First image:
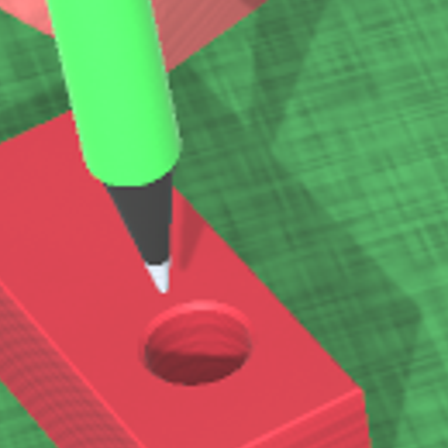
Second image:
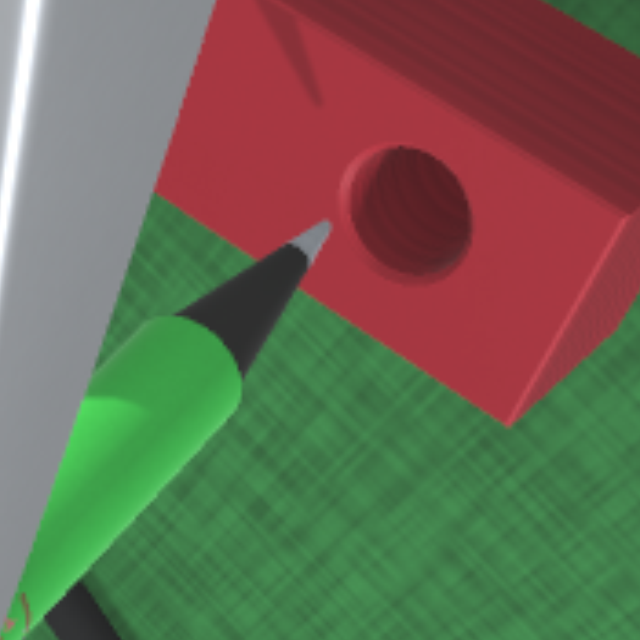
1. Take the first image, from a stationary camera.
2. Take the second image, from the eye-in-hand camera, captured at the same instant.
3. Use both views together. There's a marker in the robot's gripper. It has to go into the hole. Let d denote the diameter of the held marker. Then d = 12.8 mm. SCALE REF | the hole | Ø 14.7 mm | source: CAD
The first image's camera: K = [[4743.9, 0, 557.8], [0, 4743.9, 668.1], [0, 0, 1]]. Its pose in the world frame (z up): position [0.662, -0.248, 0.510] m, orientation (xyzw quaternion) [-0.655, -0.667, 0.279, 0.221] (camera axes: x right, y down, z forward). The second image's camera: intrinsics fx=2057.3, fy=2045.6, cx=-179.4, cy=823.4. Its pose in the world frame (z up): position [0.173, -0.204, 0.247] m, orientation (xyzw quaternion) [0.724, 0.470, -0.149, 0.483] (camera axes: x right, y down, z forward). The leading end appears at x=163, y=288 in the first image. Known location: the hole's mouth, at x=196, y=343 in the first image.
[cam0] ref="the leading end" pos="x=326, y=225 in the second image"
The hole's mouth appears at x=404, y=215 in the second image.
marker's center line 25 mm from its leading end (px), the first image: x=136, y=167
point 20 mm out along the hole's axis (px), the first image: x=178, y=236
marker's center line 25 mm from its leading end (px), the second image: x=204, y=351
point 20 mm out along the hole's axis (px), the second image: x=301, y=295
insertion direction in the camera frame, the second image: [0.67, -0.56, 0.49]
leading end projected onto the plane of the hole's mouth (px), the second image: x=361, y=199
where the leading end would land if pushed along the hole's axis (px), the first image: x=170, y=325

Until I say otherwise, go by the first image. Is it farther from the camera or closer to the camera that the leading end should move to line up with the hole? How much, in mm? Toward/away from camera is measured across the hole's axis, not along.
4.3 mm closer

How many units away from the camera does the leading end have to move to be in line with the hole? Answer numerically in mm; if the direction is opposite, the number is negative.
-4.3

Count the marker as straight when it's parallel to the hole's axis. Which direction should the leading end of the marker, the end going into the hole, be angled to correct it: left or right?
left

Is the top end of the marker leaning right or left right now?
Left

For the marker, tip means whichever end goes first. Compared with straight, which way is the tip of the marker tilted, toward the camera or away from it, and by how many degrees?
Away from the camera, 6°

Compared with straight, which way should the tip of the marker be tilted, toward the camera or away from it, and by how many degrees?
Toward the camera, 6°
